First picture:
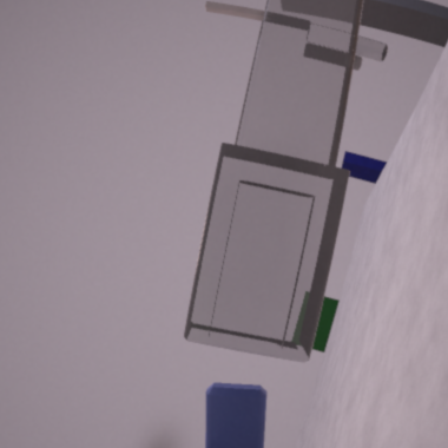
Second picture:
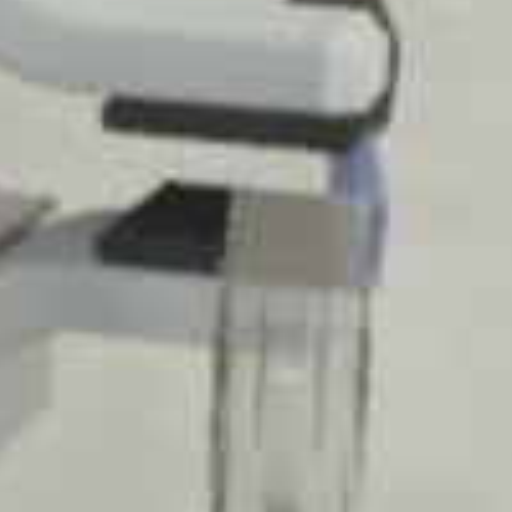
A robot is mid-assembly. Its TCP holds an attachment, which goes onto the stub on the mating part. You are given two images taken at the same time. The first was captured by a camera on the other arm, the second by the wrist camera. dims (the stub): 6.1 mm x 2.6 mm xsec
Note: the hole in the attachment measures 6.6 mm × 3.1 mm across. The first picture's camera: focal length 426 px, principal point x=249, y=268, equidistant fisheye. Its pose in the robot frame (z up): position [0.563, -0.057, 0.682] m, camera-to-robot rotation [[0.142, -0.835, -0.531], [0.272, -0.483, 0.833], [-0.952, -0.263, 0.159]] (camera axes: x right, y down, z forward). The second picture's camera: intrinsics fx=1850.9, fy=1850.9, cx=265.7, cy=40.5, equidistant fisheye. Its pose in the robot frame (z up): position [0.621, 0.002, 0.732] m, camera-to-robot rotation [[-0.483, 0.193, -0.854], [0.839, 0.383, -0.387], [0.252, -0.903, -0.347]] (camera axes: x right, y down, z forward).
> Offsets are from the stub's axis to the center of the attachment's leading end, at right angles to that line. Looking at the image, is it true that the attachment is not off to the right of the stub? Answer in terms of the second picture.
Yes
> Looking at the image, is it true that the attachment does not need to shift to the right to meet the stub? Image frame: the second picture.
No
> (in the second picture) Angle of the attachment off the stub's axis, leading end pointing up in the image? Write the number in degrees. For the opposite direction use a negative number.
+9
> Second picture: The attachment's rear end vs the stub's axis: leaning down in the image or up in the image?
down
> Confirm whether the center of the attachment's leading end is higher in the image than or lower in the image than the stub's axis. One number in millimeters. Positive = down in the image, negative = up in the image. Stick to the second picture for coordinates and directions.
0
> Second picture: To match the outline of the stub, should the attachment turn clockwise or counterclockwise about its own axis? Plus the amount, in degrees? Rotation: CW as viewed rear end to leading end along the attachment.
clockwise, 5°
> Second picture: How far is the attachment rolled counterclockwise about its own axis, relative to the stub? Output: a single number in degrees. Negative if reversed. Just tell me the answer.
+5
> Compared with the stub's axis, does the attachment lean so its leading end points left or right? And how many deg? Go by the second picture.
right, 1°
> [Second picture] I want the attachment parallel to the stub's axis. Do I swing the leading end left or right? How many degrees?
left, 1°
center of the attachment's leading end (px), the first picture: x=245, y=342
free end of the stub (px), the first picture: x=236, y=386
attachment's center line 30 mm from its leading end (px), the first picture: x=310, y=21
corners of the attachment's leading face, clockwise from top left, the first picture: x=190, y=321, x=297, y=341, x=309, y=364, x=182, y=341
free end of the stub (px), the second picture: x=362, y=246
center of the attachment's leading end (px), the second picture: x=296, y=280
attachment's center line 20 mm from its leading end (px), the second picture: x=285, y=470
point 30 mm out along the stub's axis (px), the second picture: x=386, y=429
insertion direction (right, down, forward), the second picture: [0.02, -0.14, 0.99]
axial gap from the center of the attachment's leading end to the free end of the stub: 6 mm
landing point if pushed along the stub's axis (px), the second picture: x=297, y=253
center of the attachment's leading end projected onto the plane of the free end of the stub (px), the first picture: x=243, y=400
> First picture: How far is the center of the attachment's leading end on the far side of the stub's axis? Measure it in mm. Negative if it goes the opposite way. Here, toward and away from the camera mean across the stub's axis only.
-4
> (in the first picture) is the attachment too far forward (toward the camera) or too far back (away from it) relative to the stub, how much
too far forward, 4 mm
